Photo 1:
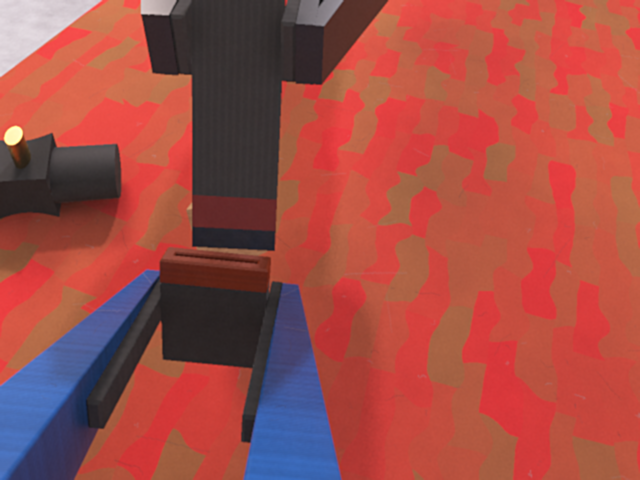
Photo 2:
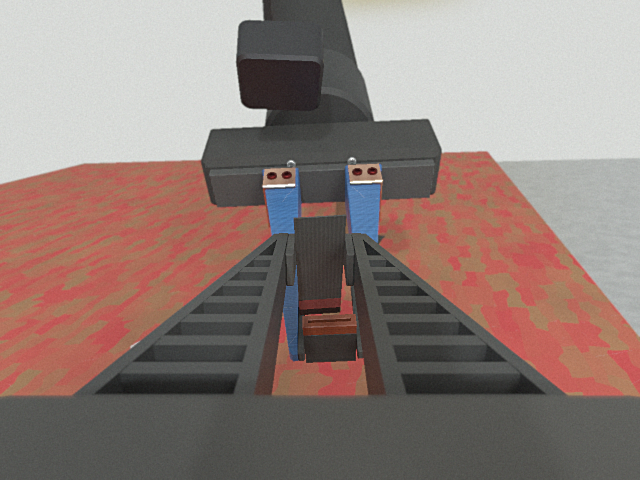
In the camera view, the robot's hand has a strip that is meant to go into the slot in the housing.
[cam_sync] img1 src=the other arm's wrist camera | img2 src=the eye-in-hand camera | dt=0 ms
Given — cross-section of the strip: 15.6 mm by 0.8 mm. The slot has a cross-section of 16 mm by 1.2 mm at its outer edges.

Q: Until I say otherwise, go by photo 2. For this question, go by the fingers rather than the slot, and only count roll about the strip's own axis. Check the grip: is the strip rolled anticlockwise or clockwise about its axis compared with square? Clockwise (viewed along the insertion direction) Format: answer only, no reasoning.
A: Anticlockwise
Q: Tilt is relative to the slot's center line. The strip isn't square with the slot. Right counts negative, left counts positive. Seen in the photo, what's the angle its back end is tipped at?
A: -2.0°
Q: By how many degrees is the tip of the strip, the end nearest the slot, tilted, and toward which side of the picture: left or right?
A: 2.0° to the left
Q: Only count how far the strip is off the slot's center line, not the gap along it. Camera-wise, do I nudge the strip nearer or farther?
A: nearer
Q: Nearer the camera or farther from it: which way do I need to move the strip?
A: Nearer the camera.
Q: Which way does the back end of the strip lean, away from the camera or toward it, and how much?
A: Toward the camera, 8.3 degrees.
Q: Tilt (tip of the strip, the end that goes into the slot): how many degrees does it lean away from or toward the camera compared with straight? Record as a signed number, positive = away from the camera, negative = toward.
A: 8.3°
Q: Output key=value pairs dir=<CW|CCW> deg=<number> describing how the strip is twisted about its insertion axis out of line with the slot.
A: dir=CCW deg=3.0
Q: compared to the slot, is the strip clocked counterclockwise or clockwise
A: counterclockwise
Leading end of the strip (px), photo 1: [233, 248]
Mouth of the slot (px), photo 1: [216, 257]
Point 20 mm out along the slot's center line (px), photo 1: [218, 158]
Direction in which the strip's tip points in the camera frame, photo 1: [-0.06, 0.95, 0.30]
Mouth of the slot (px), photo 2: [329, 320]
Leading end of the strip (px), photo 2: [319, 313]
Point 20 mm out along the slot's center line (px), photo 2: [327, 284]
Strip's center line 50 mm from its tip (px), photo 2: [319, 224]
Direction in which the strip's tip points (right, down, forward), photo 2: [0.00, 0.65, 0.76]
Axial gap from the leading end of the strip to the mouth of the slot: 3.0 mm
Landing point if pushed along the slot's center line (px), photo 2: [320, 318]
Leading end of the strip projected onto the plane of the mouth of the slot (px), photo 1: [233, 262]
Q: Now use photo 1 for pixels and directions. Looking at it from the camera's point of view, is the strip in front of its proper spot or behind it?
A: front
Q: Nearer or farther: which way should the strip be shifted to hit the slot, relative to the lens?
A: Farther
